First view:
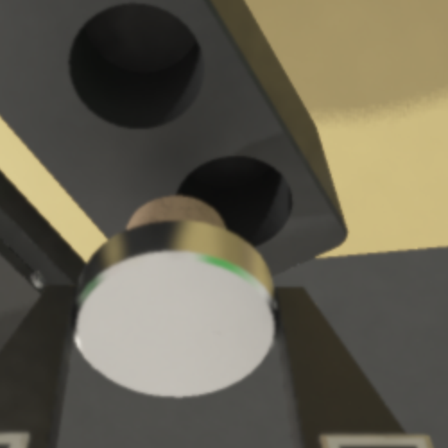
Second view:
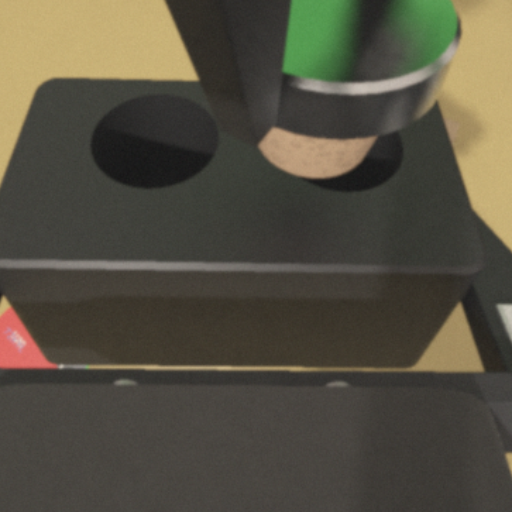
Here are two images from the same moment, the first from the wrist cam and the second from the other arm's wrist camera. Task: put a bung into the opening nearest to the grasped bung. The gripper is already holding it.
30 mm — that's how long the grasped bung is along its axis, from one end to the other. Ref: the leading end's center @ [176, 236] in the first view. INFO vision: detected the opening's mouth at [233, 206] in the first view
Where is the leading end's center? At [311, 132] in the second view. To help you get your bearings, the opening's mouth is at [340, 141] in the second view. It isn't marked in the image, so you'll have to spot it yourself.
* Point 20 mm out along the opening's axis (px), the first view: [238, 259]
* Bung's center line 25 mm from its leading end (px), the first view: [175, 315]
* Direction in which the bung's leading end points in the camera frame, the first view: [0.00, -0.62, 0.78]
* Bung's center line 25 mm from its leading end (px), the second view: [329, 27]
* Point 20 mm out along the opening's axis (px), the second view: [355, 75]
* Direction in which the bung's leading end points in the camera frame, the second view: [-0.03, 0.66, 0.75]
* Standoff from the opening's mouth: 14.2 mm
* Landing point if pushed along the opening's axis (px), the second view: [304, 178]
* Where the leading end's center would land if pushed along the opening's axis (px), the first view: [176, 199]
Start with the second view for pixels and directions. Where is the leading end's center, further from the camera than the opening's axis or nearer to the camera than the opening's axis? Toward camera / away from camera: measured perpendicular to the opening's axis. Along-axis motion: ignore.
Nearer
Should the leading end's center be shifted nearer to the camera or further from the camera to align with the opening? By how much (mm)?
Further, 12.5 mm
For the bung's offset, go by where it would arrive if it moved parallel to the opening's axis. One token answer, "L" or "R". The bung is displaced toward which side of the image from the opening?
L
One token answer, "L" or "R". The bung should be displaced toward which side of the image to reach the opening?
R
